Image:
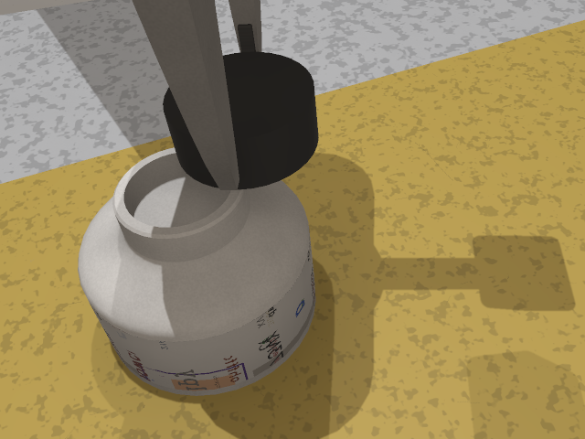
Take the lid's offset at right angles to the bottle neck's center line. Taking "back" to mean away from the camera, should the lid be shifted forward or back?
forward
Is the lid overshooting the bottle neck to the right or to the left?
right
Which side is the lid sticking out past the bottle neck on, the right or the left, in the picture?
right
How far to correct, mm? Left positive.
27.6 mm
